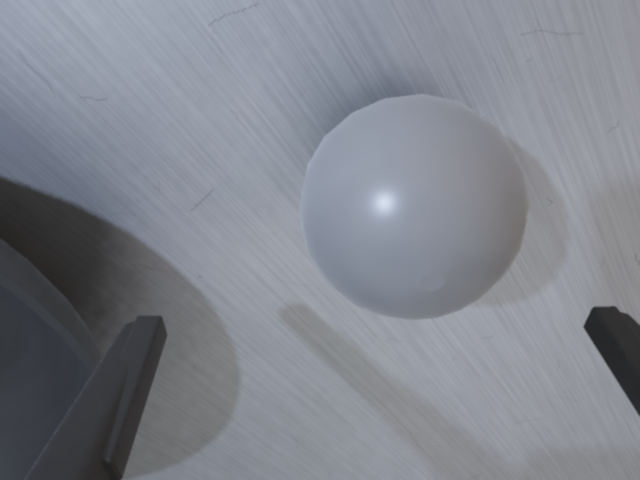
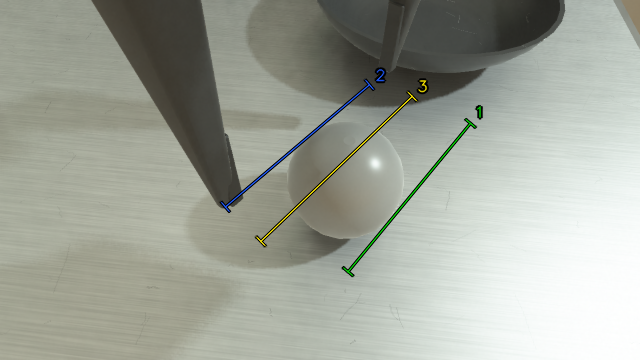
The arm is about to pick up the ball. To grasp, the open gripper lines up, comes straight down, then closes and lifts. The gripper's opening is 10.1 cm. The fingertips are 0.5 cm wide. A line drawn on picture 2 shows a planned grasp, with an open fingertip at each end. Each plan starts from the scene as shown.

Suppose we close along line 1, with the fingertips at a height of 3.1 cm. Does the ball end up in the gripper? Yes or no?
No

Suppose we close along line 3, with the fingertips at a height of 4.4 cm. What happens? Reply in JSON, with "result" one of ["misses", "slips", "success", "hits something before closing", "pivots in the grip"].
{"result": "slips"}
